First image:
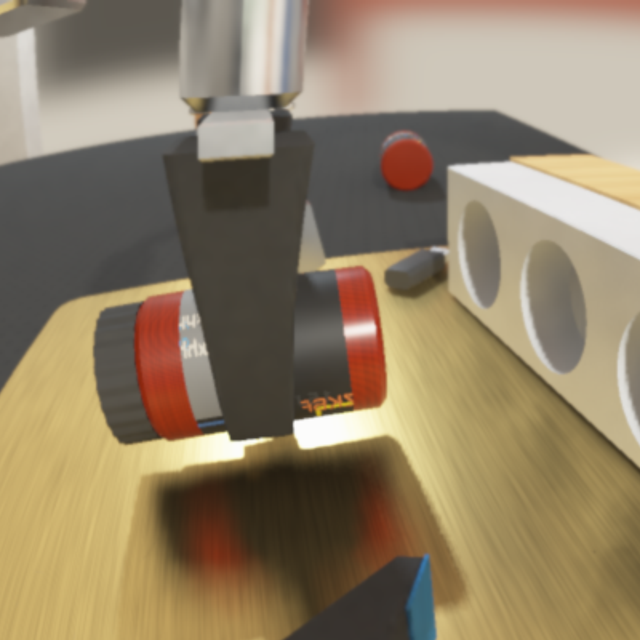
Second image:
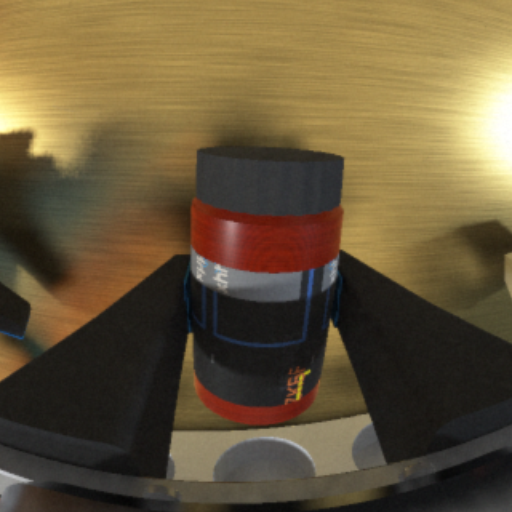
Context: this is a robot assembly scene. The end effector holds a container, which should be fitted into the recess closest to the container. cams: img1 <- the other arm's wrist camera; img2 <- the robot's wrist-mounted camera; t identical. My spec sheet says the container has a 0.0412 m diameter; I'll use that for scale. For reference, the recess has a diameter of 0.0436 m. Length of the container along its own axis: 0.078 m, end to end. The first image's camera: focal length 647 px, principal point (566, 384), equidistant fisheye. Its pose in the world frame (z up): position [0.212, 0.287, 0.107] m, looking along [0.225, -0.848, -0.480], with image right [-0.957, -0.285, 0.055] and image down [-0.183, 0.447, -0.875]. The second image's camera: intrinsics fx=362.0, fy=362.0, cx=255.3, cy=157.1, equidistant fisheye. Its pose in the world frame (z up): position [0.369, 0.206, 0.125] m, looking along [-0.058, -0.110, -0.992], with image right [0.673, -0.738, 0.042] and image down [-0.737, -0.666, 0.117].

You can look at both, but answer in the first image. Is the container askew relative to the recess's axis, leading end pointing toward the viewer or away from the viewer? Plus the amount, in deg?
Toward, 6 deg
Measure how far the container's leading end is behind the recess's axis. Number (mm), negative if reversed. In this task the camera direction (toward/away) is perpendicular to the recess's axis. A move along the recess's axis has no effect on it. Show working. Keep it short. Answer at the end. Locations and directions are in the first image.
The first image: leading end at (376, 335), recess at (550, 307)
The second image: leading end at (256, 385), recess at (264, 472)
Let g be the gap along the axis, d the offset away from the first image's camera, and s the offset downward in the first image
s ≈ -0.6 mm
In the first image it looks 50.7 mm out along the axis: 0.89 g + 0.46 d = 50.7
In the second image it looks 0.7 mm across the axis (right is positive): 0.92 d - 0.39 s = 0.7
Solving: g = 56.7 mm, d = 0.5 mm
Answer: +0.5
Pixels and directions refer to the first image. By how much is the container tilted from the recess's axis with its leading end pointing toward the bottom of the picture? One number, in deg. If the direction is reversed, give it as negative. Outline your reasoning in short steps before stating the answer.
Leading end at (376, 335)
50 mm back along its center line: (206, 361)
If it were straight, that would be at (205, 369)
The difference has a component of 8.0 px toward the top of the picture
At about 3.62 px/mm, that's 8.0 / 3.62 = 2.2 mm
Its tail end leans asin(2.2 / 50) = 3° that way, so its leading end points toward the bottom of the picture
Answer: +3
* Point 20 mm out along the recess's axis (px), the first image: (493, 317)
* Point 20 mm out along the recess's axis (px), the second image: (261, 447)
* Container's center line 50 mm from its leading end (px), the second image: (265, 252)
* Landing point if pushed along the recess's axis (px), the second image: (265, 472)
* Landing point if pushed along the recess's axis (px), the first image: (550, 305)
